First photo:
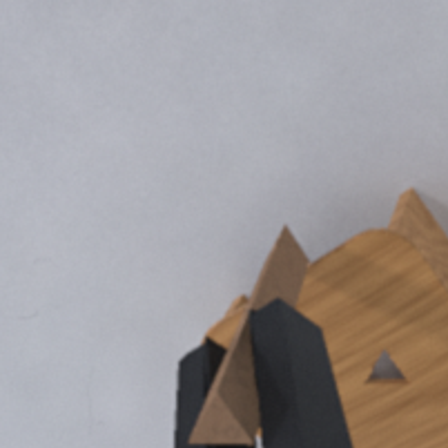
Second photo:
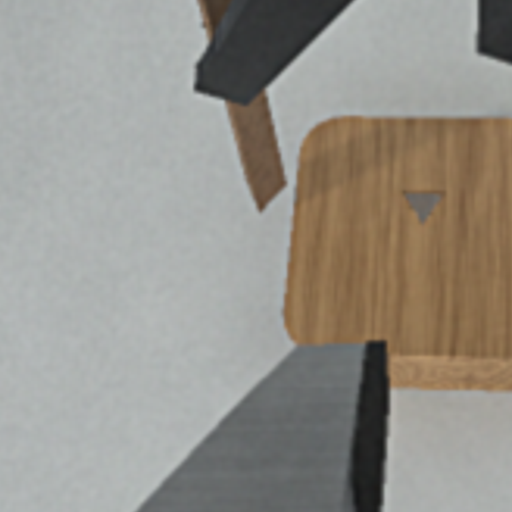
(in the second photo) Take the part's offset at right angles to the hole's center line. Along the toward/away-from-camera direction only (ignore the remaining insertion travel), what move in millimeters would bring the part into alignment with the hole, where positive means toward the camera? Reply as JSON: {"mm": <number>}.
{"mm": 8.6}
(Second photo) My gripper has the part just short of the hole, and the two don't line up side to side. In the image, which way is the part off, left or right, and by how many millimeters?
Left, 31.0 mm
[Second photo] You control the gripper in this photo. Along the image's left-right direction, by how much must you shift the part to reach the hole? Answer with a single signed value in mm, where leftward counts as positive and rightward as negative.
-31.0 mm
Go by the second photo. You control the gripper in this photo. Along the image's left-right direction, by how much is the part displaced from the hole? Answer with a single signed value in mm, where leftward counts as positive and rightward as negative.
+31.0 mm
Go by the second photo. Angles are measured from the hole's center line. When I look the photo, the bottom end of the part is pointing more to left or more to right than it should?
left
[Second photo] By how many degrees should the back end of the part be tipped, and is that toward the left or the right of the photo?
2°, toward the left.
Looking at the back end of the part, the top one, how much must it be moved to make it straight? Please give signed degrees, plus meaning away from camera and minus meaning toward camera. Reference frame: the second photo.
-7°
